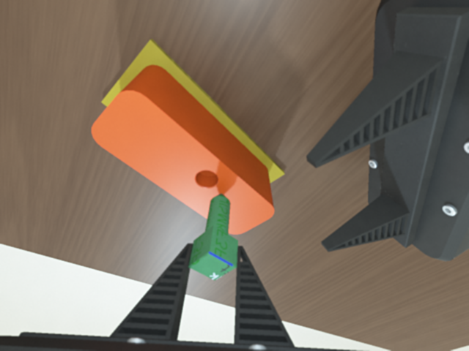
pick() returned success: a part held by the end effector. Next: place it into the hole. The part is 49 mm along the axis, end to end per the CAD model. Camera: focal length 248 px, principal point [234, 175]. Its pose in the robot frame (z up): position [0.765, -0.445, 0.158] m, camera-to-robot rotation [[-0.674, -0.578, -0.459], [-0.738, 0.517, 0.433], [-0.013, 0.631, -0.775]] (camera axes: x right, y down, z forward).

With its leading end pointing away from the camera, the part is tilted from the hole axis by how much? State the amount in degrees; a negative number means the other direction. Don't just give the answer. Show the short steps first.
Leading end at [221, 195]
30 mm back along its center line: [216, 234]
If it were straight, that would be at [218, 236]
The difference has a component of 1.3 px nearer to the camera
At about 1.23 px/mm, that's 1.3 / 1.23 = 1.1 mm
Its tail end leans asin(1.1 / 30) = 2° that way, so its leading end points further from the camera
So: 2
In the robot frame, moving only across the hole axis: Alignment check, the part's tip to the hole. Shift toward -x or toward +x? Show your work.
Move to the right ≈ -9.4 mm, along [-0.77, -0.64, 0.00]
Move further from the camera ≈ -10.7 mm, along [-0.64, 0.77, 0.00]
x: -9.4 × -0.77 + -10.7 × -0.64 = 14.1 mm
So: +x
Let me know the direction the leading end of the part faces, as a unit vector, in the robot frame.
[-0.05, 0.01, -1.00]
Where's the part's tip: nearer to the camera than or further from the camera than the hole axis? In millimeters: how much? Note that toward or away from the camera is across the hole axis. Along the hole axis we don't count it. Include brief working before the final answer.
Leading end at [221, 195], hole at [206, 179]
Gap along the axis ≈ 0.2 mm
Pushed straight in, it lands at [221, 194]
Its miss has a component of 13.6 px further from the camera
Scale that way ≈ 1.27 px/mm
Offset = 13.6 / 1.27 = 10.7 mm
So: further, 10.7 mm
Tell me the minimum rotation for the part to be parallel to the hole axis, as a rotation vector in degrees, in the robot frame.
[0, -3, 0]
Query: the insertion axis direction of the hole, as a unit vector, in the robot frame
[0.00, 0.00, -1.00]
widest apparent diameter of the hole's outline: 23 px
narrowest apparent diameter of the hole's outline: 17 px
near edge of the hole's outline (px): [207, 170]
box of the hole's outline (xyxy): [195, 170, 218, 188]
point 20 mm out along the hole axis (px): [202, 205]
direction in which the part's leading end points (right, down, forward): [0.04, -0.60, 0.80]
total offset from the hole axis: 14.3 mm
